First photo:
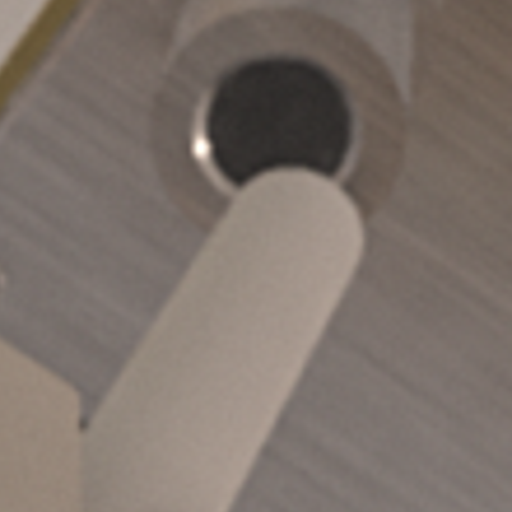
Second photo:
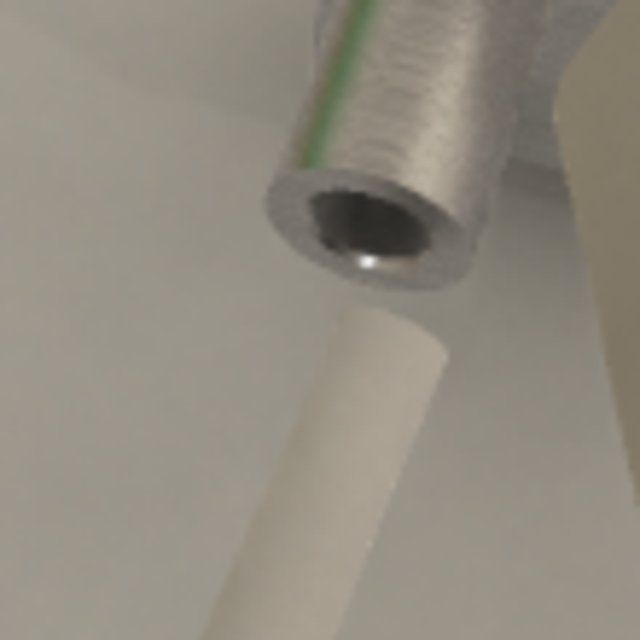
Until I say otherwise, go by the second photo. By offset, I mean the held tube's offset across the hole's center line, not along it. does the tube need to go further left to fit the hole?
yes
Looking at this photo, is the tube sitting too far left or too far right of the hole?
It's sitting too far right.
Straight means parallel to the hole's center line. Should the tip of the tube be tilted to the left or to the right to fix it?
The tip should be tilted to the left.
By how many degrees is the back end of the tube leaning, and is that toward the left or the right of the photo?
4.6°, toward the left.
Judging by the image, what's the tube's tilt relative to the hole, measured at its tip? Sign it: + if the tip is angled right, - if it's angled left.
4.6°
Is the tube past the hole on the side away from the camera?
Yes
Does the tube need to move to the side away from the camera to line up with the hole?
No
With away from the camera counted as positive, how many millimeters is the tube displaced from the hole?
3 mm
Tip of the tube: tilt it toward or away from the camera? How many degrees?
Away, 8.9°
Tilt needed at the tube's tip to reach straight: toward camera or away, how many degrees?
Away, 8.9°
